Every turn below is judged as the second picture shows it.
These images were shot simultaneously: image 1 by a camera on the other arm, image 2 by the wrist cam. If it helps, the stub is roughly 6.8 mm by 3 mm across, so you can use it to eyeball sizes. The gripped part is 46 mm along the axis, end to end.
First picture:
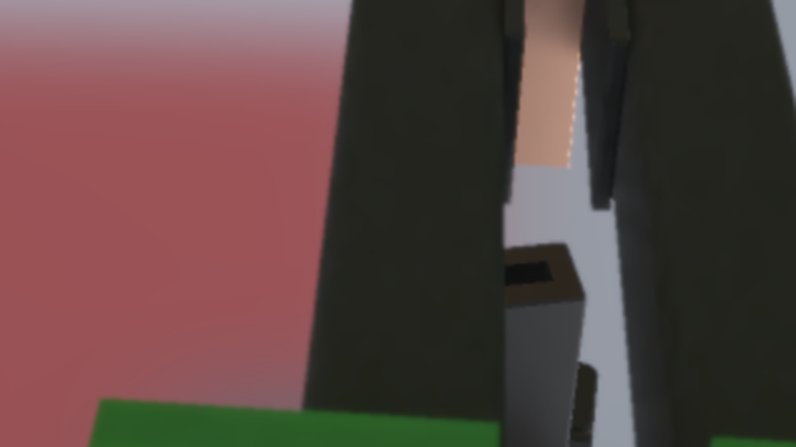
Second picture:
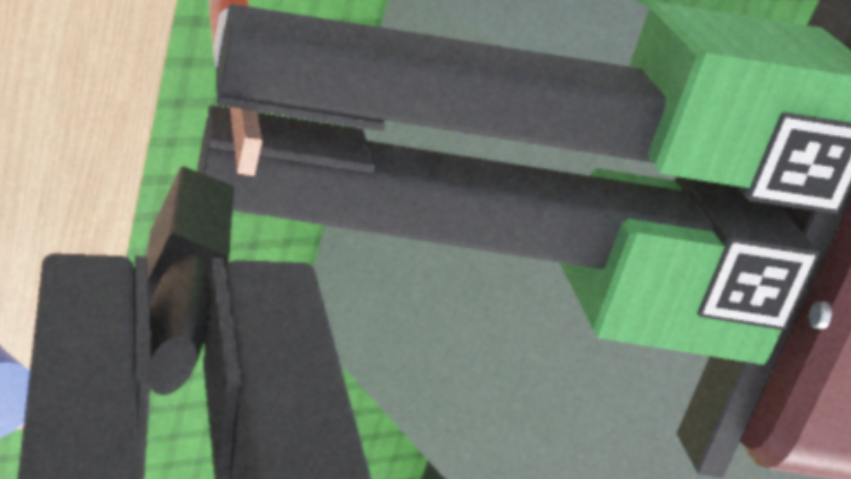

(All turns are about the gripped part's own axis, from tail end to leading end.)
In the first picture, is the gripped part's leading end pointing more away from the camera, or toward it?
Toward

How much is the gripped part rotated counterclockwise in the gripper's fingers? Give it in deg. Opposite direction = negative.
-19

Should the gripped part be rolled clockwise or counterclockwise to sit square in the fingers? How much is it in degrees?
Counterclockwise, 19°
